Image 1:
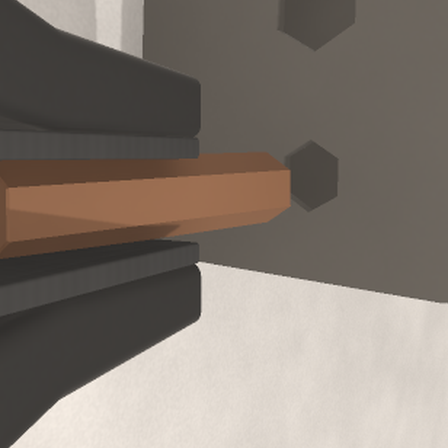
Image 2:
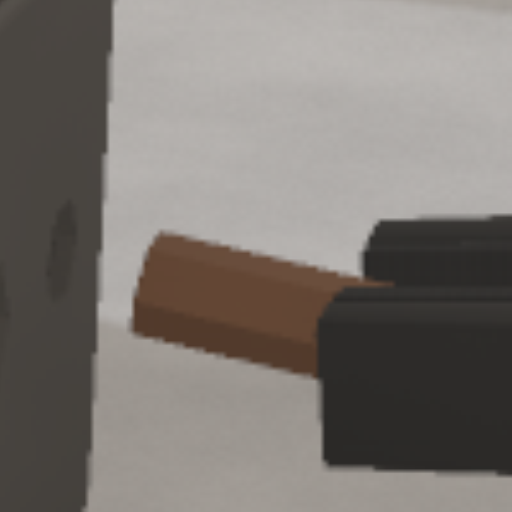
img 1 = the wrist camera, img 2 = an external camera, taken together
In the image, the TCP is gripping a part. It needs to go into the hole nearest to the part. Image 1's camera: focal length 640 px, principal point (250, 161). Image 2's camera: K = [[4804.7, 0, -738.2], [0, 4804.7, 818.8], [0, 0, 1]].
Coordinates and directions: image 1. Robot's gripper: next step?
Tilt the part's rear end 8 degrees towards the camera, pivoting on its tip. Turn it 2 degrees clockwise, as seen from its rear end. Shift the part 1.2 mm up in the image and 2.5 mm towards the camera. Then push it straight in.
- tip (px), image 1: (267, 186)
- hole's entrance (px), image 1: (309, 175)
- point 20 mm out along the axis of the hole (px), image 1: (227, 180)
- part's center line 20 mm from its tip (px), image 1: (154, 197)
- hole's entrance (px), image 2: (62, 253)
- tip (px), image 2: (144, 282)
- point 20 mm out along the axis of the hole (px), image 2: (278, 277)
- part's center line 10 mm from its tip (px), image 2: (251, 307)
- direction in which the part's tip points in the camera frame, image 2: [-0.92, -0.26, 0.28]
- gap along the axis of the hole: 7.5 mm
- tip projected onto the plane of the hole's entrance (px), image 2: (65, 273)
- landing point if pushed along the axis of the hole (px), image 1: (295, 184)
